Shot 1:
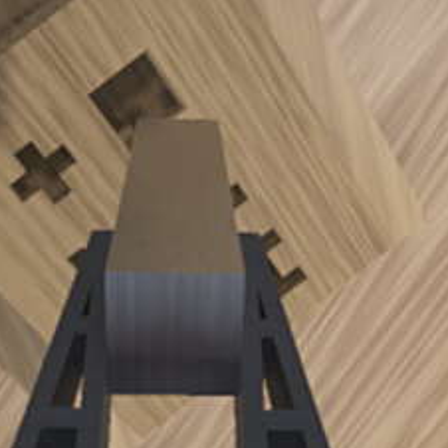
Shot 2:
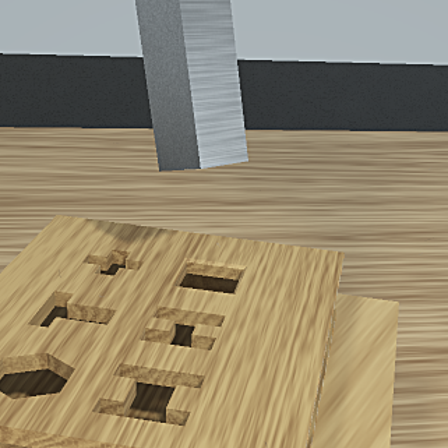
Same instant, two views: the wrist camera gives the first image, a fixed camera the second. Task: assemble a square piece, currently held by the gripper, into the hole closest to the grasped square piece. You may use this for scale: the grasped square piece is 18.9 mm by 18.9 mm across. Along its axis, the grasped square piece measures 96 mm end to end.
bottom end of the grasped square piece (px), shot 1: (177, 157)
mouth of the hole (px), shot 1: (136, 101)
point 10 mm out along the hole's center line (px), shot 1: (147, 111)
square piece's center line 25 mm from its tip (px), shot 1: (176, 188)
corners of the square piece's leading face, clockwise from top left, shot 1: (137, 117), (218, 119), (215, 196), (137, 195)
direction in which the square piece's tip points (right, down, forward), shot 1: [-0.03, -0.36, 0.93]
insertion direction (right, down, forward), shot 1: [-0.34, -0.41, 0.85]
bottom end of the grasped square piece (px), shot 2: (203, 166)
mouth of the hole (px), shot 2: (209, 275)
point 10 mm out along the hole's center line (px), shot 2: (210, 246)
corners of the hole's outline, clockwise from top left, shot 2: (186, 259), (243, 266), (232, 292), (172, 284)
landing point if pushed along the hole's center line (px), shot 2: (199, 278)
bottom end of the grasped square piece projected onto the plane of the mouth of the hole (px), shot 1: (135, 115)
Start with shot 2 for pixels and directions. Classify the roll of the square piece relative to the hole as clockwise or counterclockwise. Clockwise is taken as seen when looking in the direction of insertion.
clockwise
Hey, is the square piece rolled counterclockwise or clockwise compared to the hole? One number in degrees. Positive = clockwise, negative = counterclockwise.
35
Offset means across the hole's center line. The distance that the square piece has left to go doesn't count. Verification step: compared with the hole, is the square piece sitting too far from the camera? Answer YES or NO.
NO
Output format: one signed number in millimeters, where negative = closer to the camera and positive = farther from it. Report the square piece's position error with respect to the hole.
-2.3
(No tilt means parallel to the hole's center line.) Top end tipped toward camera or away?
away
